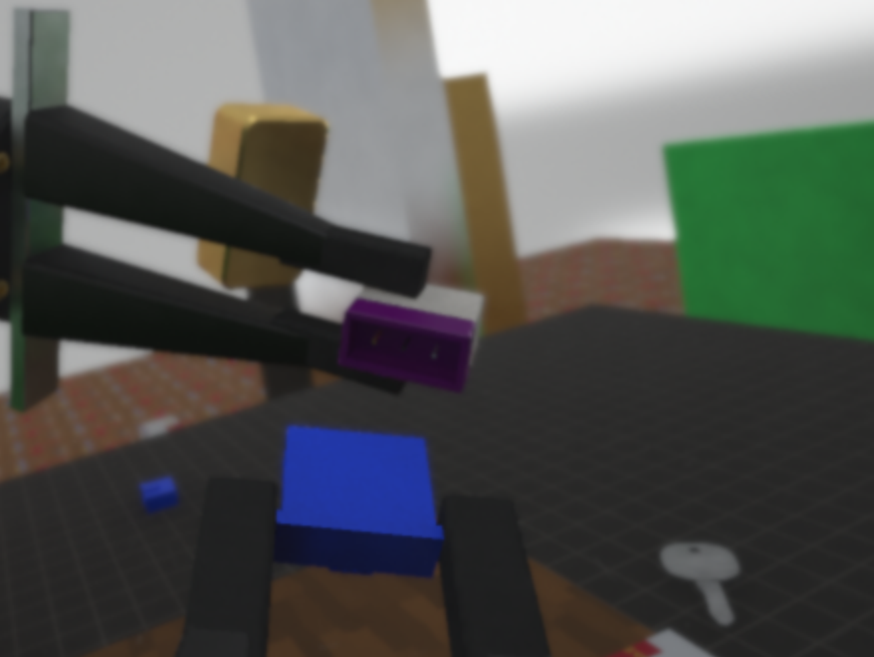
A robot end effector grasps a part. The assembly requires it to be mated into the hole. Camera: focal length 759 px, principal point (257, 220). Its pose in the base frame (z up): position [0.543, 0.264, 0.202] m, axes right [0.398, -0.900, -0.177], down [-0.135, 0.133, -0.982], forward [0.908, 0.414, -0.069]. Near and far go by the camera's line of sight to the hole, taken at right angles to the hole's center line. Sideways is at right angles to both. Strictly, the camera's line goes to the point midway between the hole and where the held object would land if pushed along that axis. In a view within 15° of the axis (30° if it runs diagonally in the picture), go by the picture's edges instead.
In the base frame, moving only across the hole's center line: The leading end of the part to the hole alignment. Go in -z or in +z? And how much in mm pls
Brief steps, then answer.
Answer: Move right ≈ -0.3 mm, along [0.06, -0.81, -0.58]
Move away from the camera ≈ -2.3 mm, along [0.08, 0.58, -0.81]
z: -0.3 × -0.58 + -2.3 × -0.81 = 2.0 mm
Answer: +z, 2.0 mm
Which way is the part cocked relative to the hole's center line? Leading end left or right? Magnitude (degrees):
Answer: Left, 22°
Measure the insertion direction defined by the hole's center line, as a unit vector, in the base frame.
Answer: [0.99, 0.00, 0.10]
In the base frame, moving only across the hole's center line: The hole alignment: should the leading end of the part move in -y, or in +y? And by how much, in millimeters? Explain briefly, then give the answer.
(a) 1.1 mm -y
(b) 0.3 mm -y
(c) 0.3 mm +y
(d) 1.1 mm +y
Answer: Move right ≈ -0.3 mm, along [0.06, -0.81, -0.58]
Move away from the camera ≈ -2.3 mm, along [0.08, 0.58, -0.81]
y: -0.3 × -0.81 + -2.3 × 0.58 = -1.1 mm
Answer: a
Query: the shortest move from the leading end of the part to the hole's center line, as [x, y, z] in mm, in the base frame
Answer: [-0.2, -1.1, 2.0]
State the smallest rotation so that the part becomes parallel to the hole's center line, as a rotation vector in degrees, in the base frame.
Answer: [1, 21, -12]
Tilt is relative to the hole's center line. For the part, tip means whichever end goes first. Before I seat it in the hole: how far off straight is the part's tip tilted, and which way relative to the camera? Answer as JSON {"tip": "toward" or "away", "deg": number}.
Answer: {"tip": "toward", "deg": 11}
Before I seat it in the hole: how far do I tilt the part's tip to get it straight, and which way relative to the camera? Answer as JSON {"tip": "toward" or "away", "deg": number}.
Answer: {"tip": "away", "deg": 11}
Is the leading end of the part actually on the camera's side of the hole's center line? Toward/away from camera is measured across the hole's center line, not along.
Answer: No
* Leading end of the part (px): (352, 449)
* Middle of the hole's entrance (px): (401, 351)
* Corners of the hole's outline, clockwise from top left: (350, 318), (461, 342), (454, 386), (346, 360)
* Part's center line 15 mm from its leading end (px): (355, 533)
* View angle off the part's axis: 49°
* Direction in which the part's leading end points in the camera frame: [0.08, -0.54, 0.84]
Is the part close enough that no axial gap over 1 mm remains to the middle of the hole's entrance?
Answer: No
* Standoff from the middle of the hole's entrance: 34.1 mm
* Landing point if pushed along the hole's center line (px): (398, 361)
